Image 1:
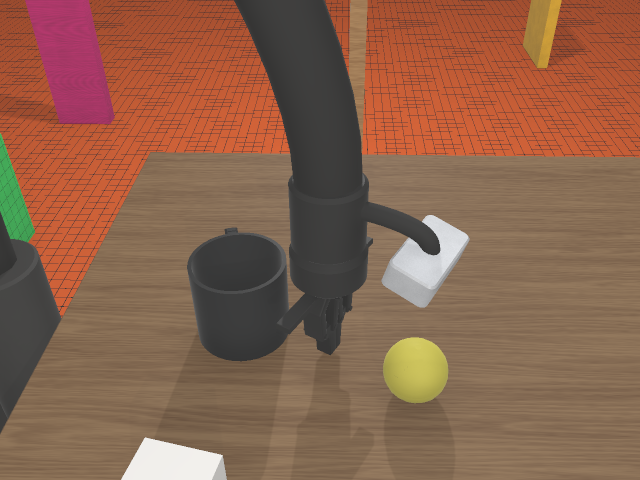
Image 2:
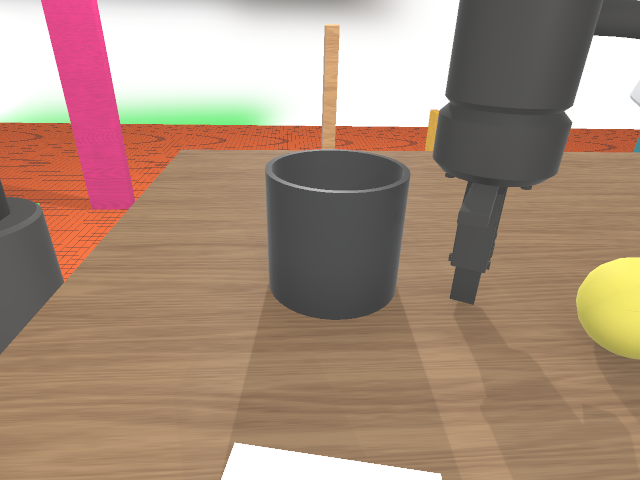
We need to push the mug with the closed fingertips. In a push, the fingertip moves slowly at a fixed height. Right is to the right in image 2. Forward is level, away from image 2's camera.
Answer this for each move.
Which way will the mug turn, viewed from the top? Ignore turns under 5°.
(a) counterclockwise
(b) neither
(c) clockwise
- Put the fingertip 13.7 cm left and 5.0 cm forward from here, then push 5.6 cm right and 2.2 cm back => b
